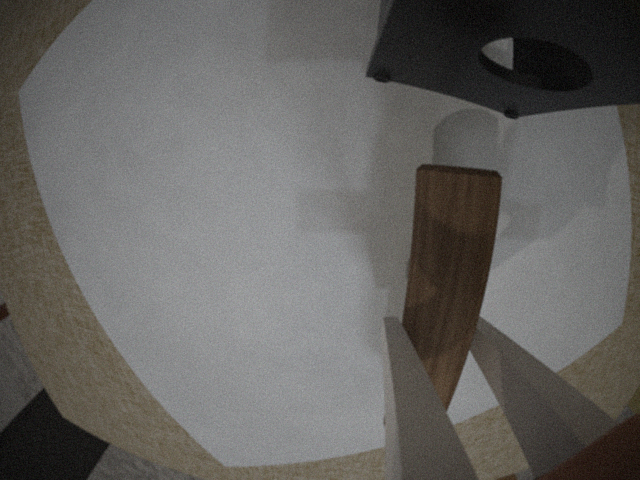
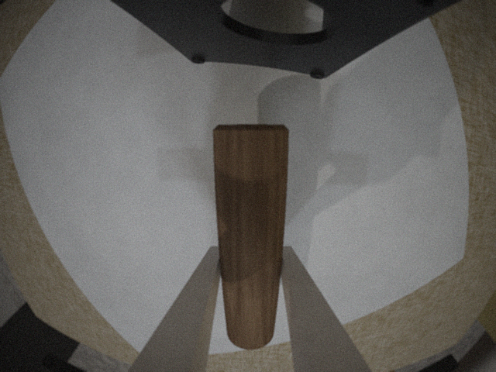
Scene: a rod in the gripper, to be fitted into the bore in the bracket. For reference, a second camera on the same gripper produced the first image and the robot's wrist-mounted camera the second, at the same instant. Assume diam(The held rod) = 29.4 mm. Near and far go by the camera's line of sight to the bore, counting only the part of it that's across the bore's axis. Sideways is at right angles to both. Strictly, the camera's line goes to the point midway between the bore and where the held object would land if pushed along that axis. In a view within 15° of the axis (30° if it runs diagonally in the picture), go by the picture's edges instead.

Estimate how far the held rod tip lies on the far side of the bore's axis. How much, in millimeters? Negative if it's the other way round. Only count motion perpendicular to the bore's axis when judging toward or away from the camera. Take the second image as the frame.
+31.2
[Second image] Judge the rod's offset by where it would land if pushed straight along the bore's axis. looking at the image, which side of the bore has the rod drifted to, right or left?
left
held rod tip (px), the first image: [459, 166]
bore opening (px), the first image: [535, 68]
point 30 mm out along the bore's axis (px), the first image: [524, 186]
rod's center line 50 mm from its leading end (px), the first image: [443, 304]
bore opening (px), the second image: [276, 23]
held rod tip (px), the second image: [250, 124]
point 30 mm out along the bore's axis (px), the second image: [260, 135]
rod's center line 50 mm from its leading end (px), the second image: [250, 239]
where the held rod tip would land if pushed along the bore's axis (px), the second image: [260, 55]
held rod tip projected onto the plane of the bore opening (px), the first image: [469, 86]
